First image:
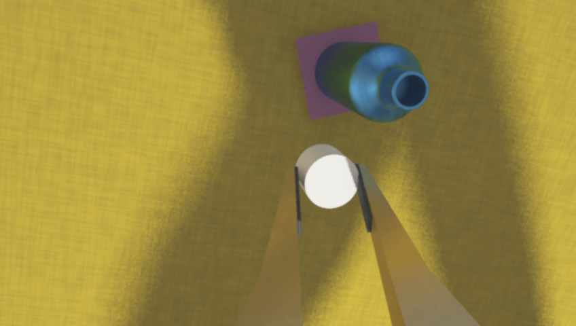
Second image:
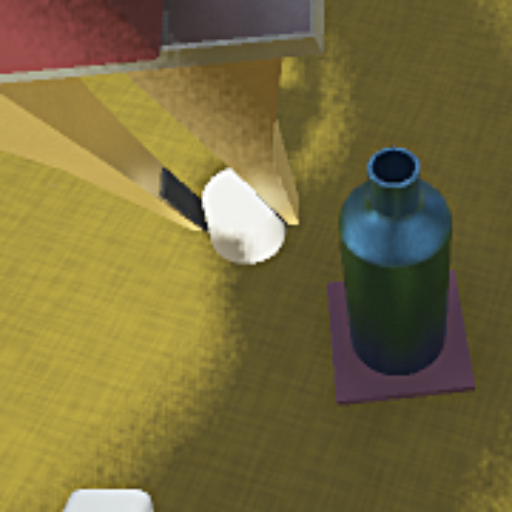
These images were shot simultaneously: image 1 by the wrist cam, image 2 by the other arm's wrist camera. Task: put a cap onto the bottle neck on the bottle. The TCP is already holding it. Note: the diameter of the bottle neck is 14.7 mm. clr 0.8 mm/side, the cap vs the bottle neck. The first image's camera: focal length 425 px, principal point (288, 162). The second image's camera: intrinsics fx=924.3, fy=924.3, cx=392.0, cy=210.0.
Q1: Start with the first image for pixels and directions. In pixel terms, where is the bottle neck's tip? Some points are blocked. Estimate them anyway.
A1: (411, 91)
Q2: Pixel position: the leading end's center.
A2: (320, 168)
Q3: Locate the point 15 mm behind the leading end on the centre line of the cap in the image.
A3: (331, 181)
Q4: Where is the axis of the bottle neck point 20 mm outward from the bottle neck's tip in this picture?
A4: (436, 98)
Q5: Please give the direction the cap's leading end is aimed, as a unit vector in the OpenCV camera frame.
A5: [-0.19, -0.27, 0.94]
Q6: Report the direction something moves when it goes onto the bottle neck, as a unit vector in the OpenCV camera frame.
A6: [-0.15, -0.28, 0.95]
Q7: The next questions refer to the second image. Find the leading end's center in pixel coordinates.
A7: (248, 233)
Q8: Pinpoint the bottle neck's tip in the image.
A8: (393, 166)
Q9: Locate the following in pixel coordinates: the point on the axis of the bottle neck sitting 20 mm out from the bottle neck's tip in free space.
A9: (392, 117)
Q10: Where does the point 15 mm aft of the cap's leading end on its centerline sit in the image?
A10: (242, 198)
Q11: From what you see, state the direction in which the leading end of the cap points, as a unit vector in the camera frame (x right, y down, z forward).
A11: [-0.02, 0.59, 0.80]
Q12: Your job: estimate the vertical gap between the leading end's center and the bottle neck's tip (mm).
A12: 3.6 mm
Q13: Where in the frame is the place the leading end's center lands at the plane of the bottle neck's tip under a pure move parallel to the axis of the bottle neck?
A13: (250, 241)
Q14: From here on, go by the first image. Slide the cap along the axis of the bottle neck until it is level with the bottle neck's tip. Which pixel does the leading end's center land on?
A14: (318, 166)
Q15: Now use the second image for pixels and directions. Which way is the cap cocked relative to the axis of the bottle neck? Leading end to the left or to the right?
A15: Left
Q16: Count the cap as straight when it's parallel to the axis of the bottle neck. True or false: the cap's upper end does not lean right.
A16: false
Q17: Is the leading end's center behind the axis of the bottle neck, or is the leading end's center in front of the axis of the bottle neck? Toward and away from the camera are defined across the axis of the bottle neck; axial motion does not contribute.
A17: In front
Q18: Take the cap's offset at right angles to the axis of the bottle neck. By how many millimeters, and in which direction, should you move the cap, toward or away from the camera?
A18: 18.9 mm away from the camera
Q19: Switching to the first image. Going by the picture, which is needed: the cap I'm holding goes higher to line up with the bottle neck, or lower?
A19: higher
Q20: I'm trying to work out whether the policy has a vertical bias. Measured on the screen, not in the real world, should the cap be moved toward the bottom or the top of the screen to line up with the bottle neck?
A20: Top
